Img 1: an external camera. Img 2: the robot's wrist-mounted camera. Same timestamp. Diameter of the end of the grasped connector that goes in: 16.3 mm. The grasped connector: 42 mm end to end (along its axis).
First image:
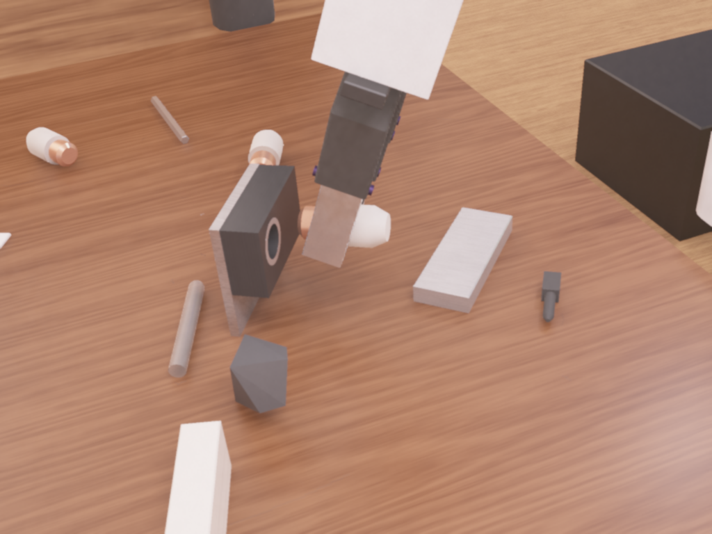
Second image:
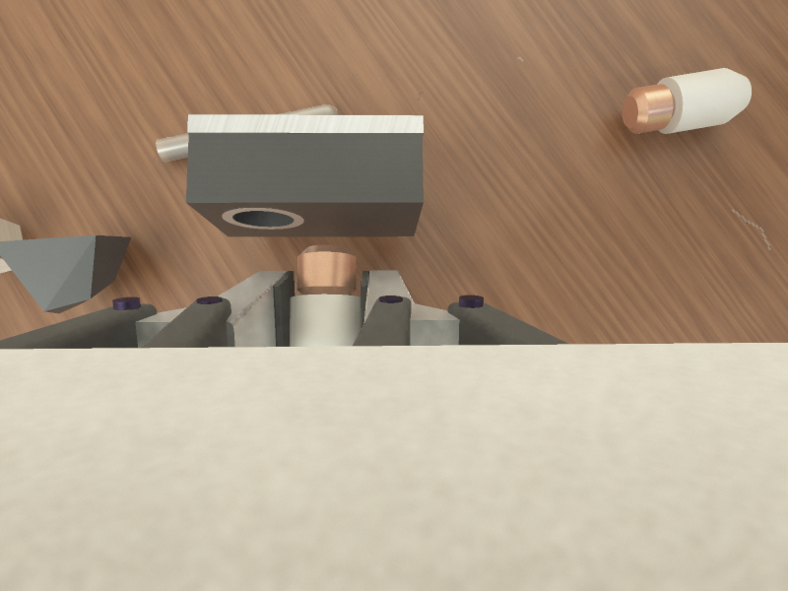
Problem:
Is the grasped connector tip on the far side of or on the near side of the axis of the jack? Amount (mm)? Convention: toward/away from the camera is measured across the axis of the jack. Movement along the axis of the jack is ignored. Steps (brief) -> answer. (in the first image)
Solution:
The first image: leading end at (301, 222), jack at (273, 241)
The second image: leading end at (327, 249), jack at (263, 219)
Let g be the gap along the axis, d the offset away from the first image's camera, and s the offset downward in the first image
s ≈ -9.9 mm
In the first image it looks 12.7 mm out along the axis: 0.95 g + 0.31 d = 12.7
In the second image it looks 17.4 mm across the axis (right is positive): 0.93 d - 0.37 s = 17.4
Solving: g = 8.5 mm, d = 14.8 mm
Answer: far side, 14.8 mm
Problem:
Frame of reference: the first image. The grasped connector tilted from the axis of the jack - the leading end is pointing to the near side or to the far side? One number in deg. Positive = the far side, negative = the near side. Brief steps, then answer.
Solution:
If it were straight, the grasped connector would be seen about 74° from end-on
It's seen about 74° from end-on
Its rear end leans 74 - 74 = 0°
Answer: 0
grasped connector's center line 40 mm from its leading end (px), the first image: (382, 227)
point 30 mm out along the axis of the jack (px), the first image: (335, 245)
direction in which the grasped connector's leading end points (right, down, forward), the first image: [-0.97, -0.07, 0.22]
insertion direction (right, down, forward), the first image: [-0.97, -0.07, 0.22]
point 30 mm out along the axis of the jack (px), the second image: (261, 325)
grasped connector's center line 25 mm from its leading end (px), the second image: (326, 338)
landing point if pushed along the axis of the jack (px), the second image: (327, 219)
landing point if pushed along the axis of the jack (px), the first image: (283, 221)
